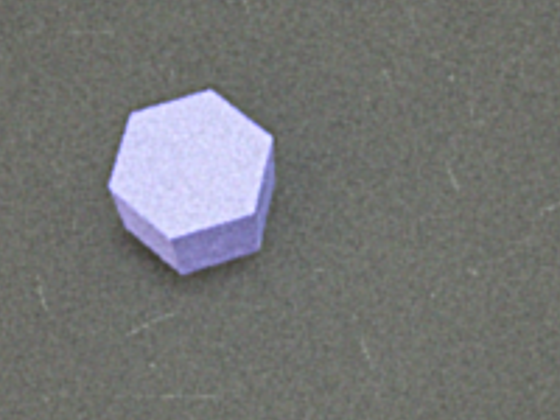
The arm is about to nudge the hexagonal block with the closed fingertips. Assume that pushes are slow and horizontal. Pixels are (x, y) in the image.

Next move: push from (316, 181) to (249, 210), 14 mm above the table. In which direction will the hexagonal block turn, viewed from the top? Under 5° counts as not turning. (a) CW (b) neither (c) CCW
a
